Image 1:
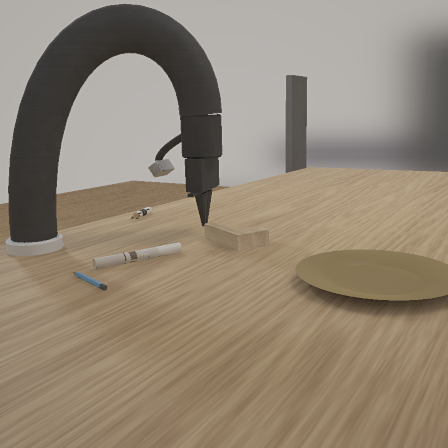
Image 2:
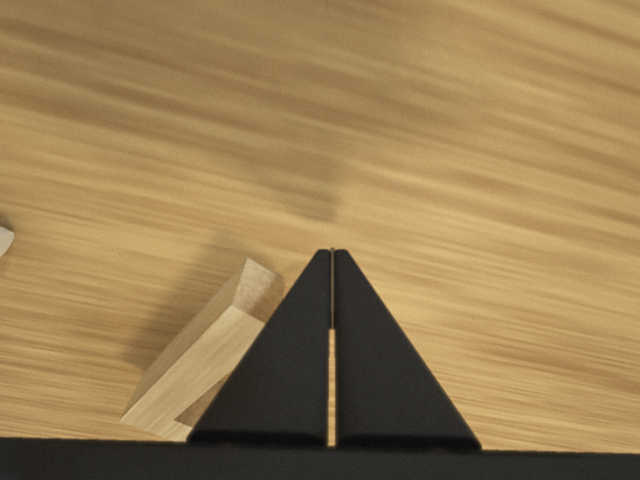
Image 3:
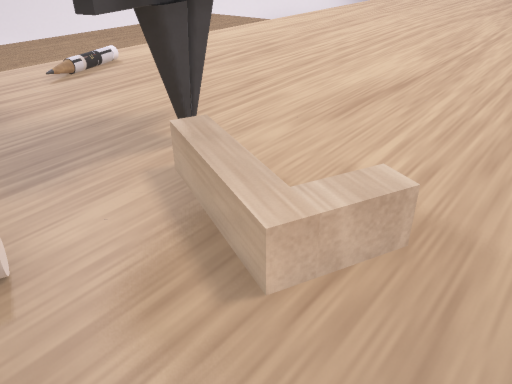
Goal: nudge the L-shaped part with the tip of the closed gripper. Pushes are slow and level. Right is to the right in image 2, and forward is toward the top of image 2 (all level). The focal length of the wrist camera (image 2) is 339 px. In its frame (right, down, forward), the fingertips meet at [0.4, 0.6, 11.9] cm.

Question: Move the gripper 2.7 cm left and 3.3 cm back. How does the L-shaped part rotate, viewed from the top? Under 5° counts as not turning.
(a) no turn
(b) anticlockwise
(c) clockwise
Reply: a

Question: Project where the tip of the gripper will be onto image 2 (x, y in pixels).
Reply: [264, 318]

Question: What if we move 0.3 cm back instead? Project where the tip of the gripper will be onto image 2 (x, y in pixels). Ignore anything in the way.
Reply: [332, 262]
